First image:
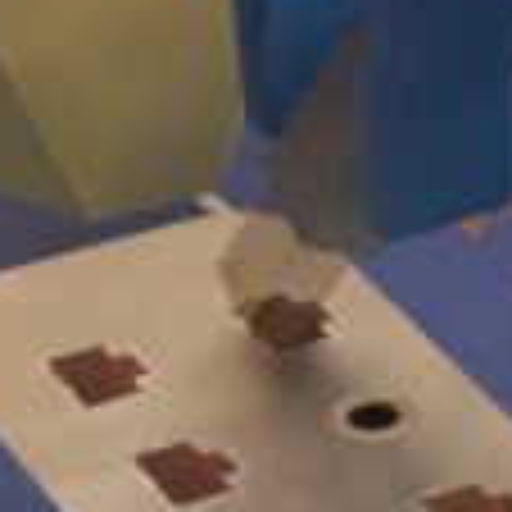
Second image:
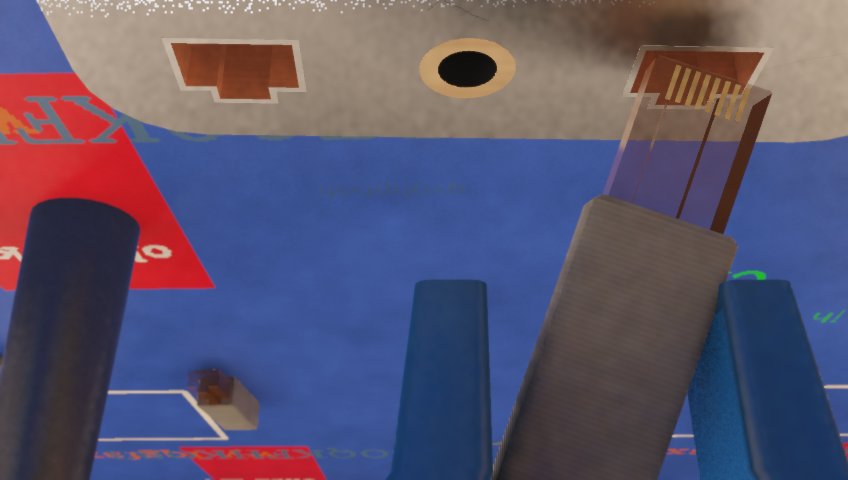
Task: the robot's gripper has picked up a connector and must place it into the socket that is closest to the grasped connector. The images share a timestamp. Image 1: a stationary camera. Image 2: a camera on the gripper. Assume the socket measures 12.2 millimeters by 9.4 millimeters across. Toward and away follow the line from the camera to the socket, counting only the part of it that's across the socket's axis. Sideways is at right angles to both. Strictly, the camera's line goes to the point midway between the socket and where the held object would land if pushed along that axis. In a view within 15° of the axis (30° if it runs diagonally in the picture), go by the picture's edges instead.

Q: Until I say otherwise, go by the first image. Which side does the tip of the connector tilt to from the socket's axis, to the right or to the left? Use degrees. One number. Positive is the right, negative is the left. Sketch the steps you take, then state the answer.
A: Tip at (254, 305)
20 mm back along its center line: (339, 179)
If it were straight, that would be at (245, 151)
The difference has a component of 91.4 px to the right
At about 8.83 px/mm, that's 91.4 / 8.83 = 10.4 mm
Its rear end leans asin(10.4 / 20) = 31° that way, so its tip points to the left
Answer: -31

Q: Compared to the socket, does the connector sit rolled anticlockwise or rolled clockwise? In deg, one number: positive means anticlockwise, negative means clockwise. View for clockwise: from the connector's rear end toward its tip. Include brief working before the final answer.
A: Across its tip, its midline runs from (224, 302) to (285, 309)
Matched to the socket, that would run from (224, 301) to (285, 310)
So it's rolled about 1° anticlockwise
Answer: 1

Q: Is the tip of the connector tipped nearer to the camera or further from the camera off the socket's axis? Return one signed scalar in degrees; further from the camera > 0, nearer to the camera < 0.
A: 8

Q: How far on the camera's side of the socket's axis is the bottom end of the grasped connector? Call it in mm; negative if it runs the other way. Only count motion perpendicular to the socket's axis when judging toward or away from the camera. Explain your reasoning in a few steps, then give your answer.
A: The first image: tip at (254, 305), socket at (280, 322)
The second image: tip at (707, 79), socket at (695, 72)
Let g be the gap along the axis, d the offset away from the first image's camera, and s the offset to the right in the first image
s ≈ -2.8 mm
In the first image it looks 2.1 mm out along the axis: 0.87 g + 0.5 d = 2.1
In the second image it looks 1.0 mm across the axis (right is positive): 0.7 d - 0.72 s = 1.0
Solving: g = 3.2 mm, d = -1.5 mm
Answer: 1.5
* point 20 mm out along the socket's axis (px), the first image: (272, 169)
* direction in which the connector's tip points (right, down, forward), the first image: [-0.49, 0.75, 0.45]
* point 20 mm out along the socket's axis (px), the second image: (723, 241)
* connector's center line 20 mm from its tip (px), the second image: (642, 266)
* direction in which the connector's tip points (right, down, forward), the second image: [0.33, -0.94, 0.01]
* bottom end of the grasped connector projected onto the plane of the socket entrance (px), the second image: (702, 53)
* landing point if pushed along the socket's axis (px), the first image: (256, 330)

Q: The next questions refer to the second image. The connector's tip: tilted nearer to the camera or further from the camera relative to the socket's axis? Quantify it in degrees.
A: 18° nearer

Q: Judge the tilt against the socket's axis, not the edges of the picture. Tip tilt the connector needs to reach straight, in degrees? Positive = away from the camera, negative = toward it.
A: +18°
